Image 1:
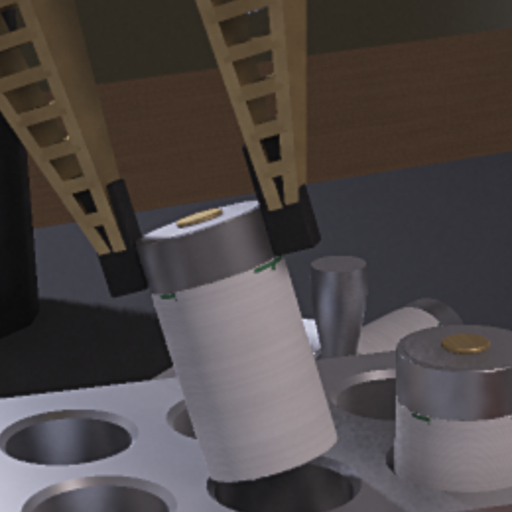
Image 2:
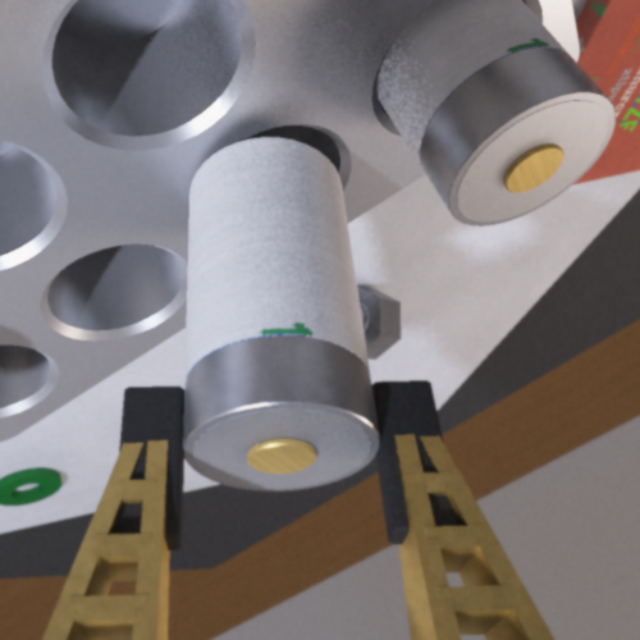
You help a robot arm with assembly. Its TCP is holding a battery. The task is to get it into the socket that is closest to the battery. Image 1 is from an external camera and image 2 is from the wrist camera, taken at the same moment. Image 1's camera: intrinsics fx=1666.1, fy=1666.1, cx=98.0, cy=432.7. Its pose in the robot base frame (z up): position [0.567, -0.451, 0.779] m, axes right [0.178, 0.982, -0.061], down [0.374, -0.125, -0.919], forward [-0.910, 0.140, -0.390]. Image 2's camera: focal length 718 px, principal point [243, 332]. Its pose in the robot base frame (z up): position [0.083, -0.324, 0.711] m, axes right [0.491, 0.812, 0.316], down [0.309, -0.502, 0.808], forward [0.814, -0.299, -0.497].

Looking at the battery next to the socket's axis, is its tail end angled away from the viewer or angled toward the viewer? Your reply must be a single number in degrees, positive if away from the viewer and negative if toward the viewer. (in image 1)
9
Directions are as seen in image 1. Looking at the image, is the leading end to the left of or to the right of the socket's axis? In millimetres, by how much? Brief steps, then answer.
Leading end at [273, 457], socket at [283, 483]
Gap along the axis ≈ 4.8 mm
Pushed straight in, it lands at [273, 474]
Its miss has a component of 9.9 px to the left
Scale that way ≈ 4.09 px/mm
Offset = 9.9 / 4.09 = 2.4 mm
Answer: Left, 2.4 mm
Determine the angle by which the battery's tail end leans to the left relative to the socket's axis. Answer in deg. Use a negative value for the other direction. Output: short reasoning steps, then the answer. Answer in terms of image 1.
Leading end at [273, 457]
50 mm back along its center line: [213, 264]
If it were straight, that would be at [268, 262]
The difference has a component of 55.6 px to the left
At about 4.23 px/mm, that's 55.6 / 4.23 = 13.1 mm
Its tail end leans asin(13.1 / 50) = 15° that way, so its leading end points to the right
Answer: 15
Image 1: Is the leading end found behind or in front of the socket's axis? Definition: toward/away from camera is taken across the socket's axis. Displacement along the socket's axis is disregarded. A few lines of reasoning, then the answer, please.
Image 1: leading end at [273, 457], socket at [283, 483]
Image 2: leading end at [265, 197], socket at [273, 190]
Let g be the gap along the axis, d the offset away from image 1's camera, and s the offset to the right in image 1
s ≈ -2.4 mm
In image 1 it looks 6.6 mm out along the axis: 0.91 g + 0.42 d = 6.6
In image 2 it looks 0.4 mm out along the axis: 0.78 g - 0.63 d + 0.04 s = 0.4
Solving: g = 4.8 mm, d = 5.2 mm
Answer: Behind
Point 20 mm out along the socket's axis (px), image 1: [282, 407]
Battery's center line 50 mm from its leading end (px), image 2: [277, 396]
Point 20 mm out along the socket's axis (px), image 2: [305, 257]
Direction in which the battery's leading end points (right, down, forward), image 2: [-0.02, -0.81, 0.58]
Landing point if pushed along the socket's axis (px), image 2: [258, 181]
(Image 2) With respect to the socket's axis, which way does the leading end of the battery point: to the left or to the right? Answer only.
Right
